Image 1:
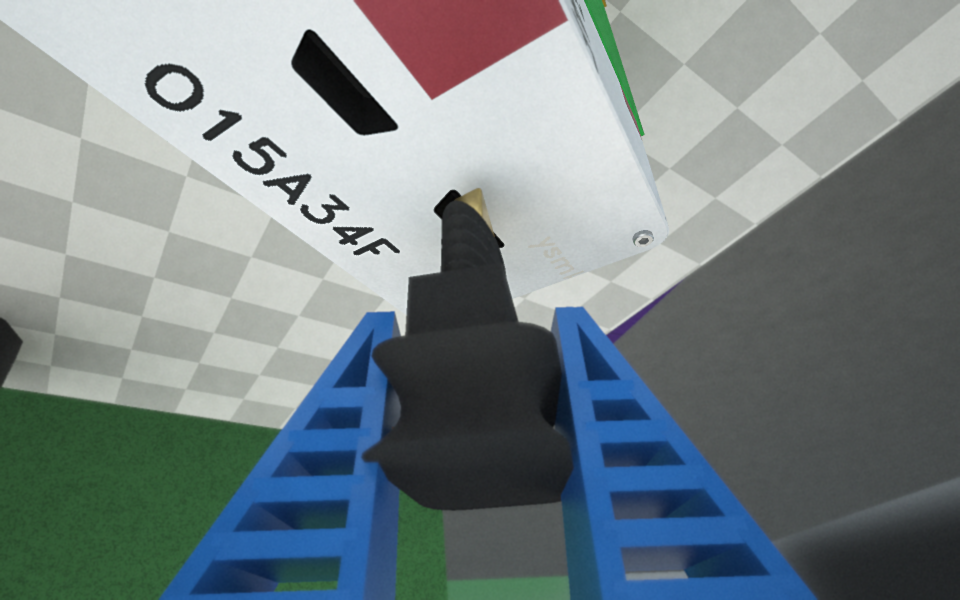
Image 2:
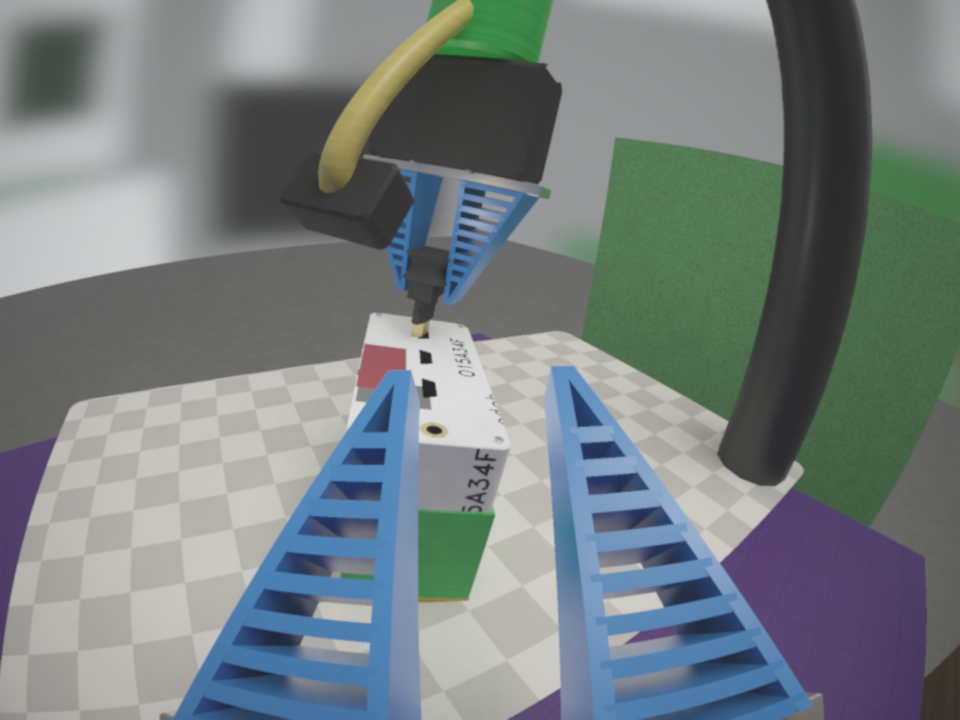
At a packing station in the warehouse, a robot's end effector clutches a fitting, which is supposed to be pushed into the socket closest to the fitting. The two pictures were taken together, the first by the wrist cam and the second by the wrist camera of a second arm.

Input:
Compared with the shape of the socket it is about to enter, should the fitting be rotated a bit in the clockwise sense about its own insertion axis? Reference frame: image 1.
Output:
No
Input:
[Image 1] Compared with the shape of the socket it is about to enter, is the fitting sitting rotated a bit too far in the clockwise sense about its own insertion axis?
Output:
Yes
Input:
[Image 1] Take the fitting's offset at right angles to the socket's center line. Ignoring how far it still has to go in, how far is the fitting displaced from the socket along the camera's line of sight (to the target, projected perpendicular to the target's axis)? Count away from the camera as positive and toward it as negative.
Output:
-1 mm
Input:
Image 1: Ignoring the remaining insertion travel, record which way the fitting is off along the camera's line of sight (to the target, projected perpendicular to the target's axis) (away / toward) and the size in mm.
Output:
Toward, 1 mm
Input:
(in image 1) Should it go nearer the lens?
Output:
No
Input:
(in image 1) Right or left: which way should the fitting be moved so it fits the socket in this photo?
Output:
left
